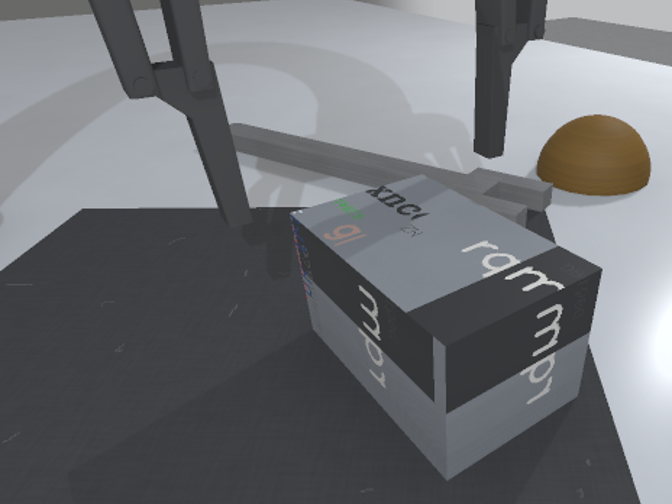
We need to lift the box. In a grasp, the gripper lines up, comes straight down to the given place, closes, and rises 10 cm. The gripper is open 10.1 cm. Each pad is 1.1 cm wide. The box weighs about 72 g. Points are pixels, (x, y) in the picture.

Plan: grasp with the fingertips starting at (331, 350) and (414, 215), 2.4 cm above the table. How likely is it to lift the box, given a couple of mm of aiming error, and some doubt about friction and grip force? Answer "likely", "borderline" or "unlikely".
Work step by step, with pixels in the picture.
Way in: clear.
The fingers overlap it by 2.9 cm from their tips.
They meet a corner or a slope.
That's too steep for friction to hold.
Answer: unlikely
